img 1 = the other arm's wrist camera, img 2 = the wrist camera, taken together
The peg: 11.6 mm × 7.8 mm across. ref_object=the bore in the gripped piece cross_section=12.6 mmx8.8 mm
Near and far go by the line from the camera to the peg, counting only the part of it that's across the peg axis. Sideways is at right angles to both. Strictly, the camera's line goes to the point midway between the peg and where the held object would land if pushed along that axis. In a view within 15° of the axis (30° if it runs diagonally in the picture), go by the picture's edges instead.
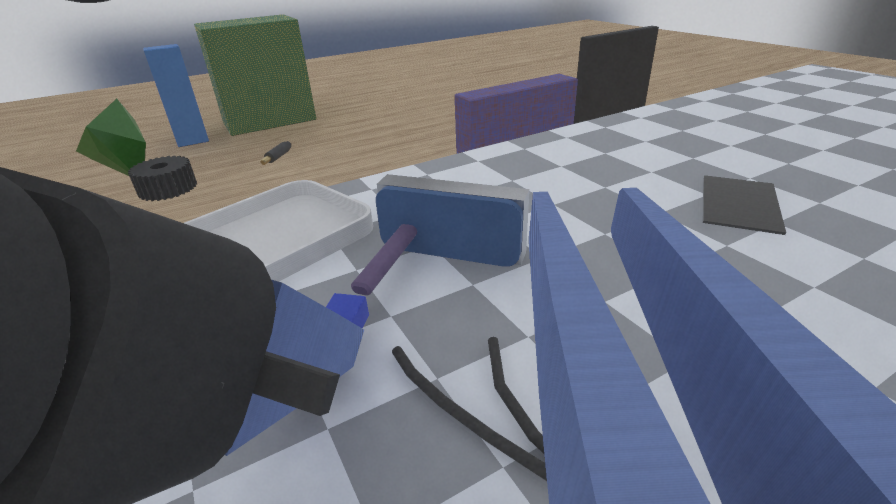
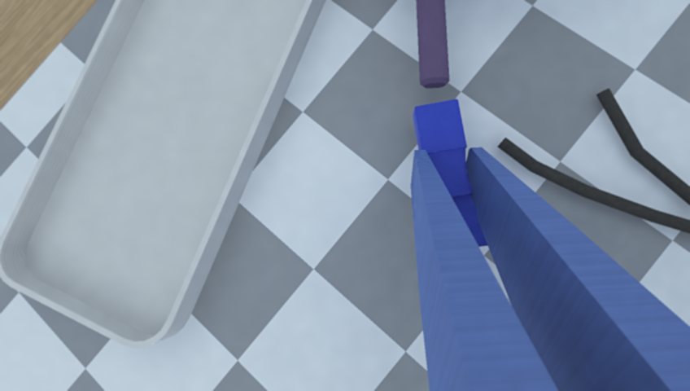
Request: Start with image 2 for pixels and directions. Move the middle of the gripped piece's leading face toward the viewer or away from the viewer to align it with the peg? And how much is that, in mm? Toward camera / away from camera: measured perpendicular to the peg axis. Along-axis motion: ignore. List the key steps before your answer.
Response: Image 2: leading end at [434, 107], peg at [434, 85]
Image 1: leading end at [351, 304], peg at [359, 290]
Let g be the gap along the axis, d the offset away from image 2's camera, and s the offset to the right in image 2
s ≈ -0.6 mm
In image 2 it looks 8.6 mm out along the axis: 0.91 g + 0.41 d = 8.6
In image 1 it looks 1.3 mm across the axis (right is positive): 0.71 d + 0.7 s = 1.3
Solving: g = 8.4 mm, d = 2.4 mm
So: 2.4 mm toward

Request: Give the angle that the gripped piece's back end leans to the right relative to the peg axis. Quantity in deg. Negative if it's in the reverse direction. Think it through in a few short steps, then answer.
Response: Leading end at [434, 107]
30 mm back along its center line: [447, 181]
If it were straight, that would be at [438, 181]
The difference has a component of 9.6 px to the right
At about 2.66 px/mm, that's 9.6 / 2.66 = 3.6 mm
Its back end leans asin(3.6 / 30) = 7° that way, so its leading end points to the left
So: 7

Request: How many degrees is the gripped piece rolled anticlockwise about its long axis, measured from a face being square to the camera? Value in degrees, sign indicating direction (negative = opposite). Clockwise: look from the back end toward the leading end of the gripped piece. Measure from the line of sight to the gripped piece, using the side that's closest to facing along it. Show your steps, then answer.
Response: Across its leading end, its midline runs from [413, 111] to [455, 104]
Square to the camera, that would run from [413, 112] to [455, 102]
So it's rolled about 10° clockwise
So: -10

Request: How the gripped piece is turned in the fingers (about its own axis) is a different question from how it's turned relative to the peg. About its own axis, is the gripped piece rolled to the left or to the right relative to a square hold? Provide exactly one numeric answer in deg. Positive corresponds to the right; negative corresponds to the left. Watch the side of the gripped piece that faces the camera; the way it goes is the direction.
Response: -8
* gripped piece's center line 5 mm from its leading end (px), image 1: [348, 310]
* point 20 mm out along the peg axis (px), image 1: [339, 315]
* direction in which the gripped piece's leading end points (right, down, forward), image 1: [0.20, -0.57, 0.80]
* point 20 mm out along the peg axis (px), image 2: [437, 134]
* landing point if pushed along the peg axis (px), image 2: [433, 88]
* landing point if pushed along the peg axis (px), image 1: [359, 294]

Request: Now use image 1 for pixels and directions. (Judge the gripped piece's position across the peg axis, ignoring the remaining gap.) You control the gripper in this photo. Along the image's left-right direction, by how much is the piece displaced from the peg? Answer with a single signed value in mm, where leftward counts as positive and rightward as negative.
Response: -1.3 mm
